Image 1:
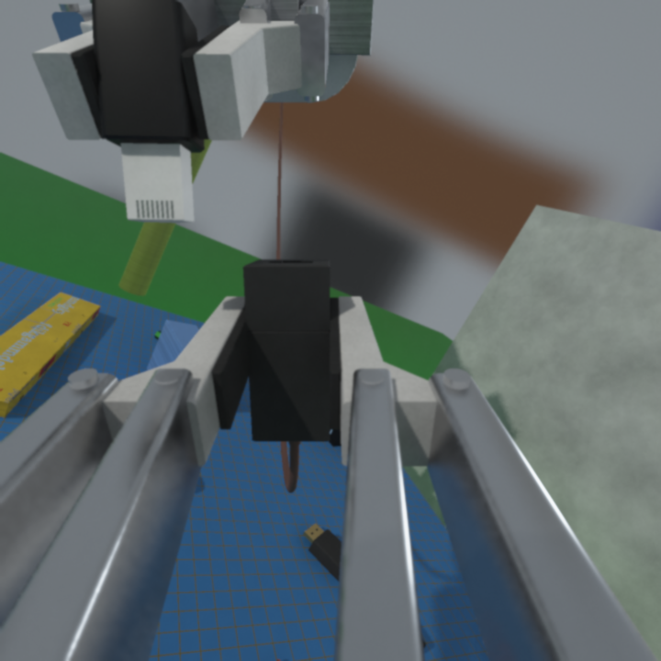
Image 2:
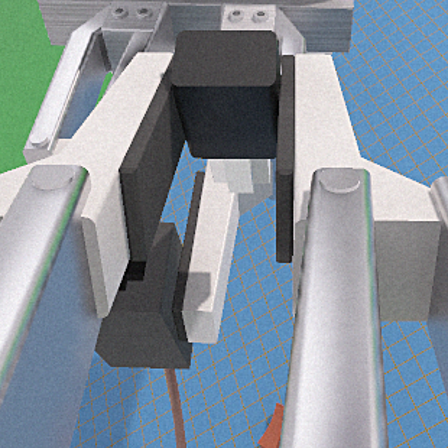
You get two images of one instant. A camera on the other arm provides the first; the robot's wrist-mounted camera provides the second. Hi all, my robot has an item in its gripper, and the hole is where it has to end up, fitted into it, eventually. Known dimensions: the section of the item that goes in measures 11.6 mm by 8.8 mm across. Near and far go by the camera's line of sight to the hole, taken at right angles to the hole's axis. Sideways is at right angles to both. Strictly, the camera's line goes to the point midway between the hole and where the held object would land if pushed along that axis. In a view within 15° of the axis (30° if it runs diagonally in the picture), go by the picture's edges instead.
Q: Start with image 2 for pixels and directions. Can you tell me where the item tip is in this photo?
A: (242, 169)

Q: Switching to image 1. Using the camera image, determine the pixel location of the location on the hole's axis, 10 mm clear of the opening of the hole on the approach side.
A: (289, 222)

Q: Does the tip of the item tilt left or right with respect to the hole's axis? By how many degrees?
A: left, 1°

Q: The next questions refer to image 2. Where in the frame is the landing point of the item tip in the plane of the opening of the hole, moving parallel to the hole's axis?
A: (245, 191)

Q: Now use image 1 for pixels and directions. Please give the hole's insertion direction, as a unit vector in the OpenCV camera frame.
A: [0.00, 0.97, 0.24]

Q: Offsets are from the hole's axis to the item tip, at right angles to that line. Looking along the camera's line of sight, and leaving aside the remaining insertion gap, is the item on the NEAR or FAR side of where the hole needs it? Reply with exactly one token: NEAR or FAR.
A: NEAR

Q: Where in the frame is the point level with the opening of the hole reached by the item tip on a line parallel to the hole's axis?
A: (166, 268)

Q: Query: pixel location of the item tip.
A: (162, 221)

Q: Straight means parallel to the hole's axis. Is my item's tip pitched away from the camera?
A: No.

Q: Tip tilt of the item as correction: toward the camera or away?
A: As correction, the tip should be tilted 2° away from the camera.

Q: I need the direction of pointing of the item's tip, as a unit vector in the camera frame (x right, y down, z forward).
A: [-0.01, 0.98, 0.21]

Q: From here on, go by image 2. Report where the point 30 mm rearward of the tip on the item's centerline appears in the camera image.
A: (229, 88)

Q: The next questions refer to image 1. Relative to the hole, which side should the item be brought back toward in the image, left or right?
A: Right

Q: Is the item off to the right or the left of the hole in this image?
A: The left

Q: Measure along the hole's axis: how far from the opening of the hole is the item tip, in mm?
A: 10.0 mm

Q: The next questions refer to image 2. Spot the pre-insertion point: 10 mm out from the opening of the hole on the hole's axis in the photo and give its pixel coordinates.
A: (106, 245)

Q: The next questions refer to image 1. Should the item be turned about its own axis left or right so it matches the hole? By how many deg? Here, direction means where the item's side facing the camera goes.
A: left, 1°

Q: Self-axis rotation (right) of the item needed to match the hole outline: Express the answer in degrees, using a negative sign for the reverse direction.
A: -1

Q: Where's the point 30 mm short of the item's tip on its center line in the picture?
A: (150, 65)

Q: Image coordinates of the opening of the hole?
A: (290, 262)

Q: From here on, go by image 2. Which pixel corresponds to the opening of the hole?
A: (117, 264)

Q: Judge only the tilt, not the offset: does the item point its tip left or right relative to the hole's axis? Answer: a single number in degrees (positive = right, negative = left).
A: 1
